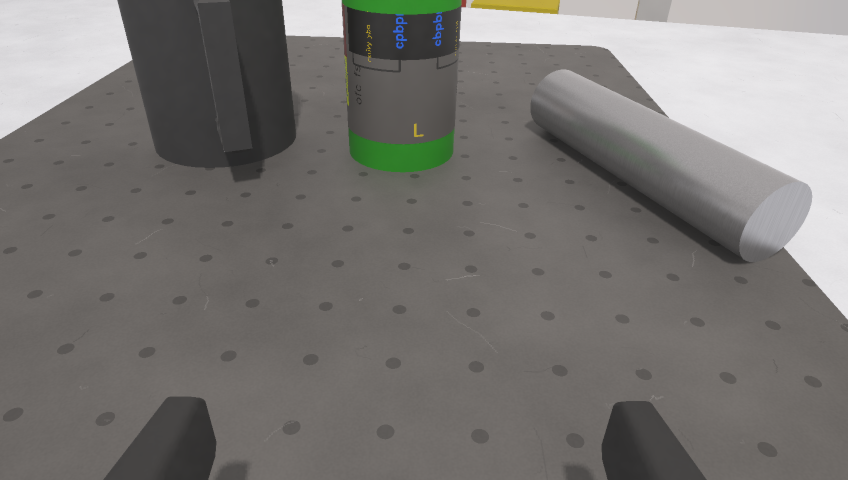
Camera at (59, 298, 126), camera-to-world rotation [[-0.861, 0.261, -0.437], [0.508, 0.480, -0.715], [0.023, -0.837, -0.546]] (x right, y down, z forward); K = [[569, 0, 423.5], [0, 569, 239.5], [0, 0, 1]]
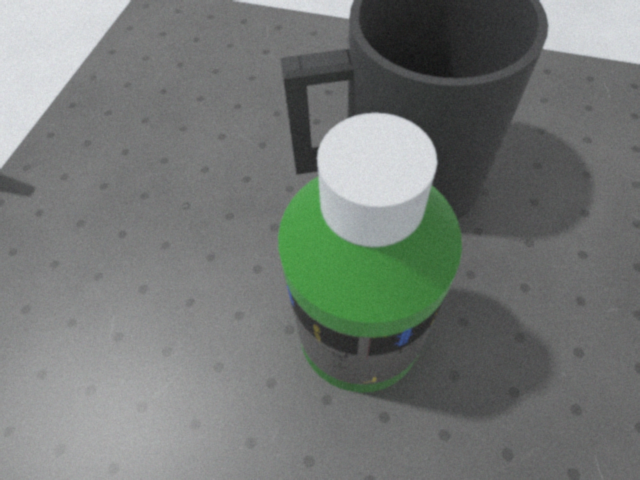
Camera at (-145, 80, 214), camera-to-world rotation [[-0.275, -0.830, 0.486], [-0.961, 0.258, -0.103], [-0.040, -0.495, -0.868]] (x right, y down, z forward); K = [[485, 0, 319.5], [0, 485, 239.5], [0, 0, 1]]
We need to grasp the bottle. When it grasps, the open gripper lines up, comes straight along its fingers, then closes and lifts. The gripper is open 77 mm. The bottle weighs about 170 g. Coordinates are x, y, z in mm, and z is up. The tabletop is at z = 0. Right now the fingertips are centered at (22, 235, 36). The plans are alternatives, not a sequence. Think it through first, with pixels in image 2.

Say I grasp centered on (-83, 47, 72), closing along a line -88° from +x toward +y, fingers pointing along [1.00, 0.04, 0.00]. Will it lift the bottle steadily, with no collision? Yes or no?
Open fingertips: (269, 310) and (491, 238)
Their height above the table: 72 mm
Way in: clear.
The fingers overlap it by 21 mm from their tips.
Width at the pads: 53 mm
Once gripped, the pads press on it about 15° from head-on.
Weight: about 170 g
Center of mass: (364, 283)
The pads can hold that.
Answer: Yes

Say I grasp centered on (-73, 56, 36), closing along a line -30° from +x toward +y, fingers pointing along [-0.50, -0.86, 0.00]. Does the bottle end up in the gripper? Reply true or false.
Open fingertips: (323, 393) and (366, 217)
Their height above the table: 36 mm
Way in: clear.
The fingers overlap it by 21 mm from their tips.
Width at the pads: 53 mm
Once gripped, the pads press on it about 15° from head-on.
Weight: about 170 g
Center of mass: (364, 283)
The pads can hold that.
Answer: true

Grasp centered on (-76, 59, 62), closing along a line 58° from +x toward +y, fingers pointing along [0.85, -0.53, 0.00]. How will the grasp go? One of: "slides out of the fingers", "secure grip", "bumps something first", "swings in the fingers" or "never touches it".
Open fingertips: (237, 251) and (453, 303)
Their height above the table: 62 mm
Way in: clear.
The fingers overlap it by 24 mm from their tips.
Width at the pads: 53 mm
Once gripped, the pads press on it about 10° from head-on.
Weight: about 170 g
Center of mass: (364, 283)
The pads can hold that.
Answer: secure grip

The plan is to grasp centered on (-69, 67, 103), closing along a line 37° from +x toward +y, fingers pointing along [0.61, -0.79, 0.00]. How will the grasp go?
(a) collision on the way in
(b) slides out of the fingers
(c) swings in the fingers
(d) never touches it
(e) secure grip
Open fingertips: (207, 138) and (427, 270)
Their height above the table: 103 mm
Way in: clear.
The fingers overlap it by 13 mm from their tips.
They meet a corner or a slope.
That's too steep for friction to hold.
Answer: b
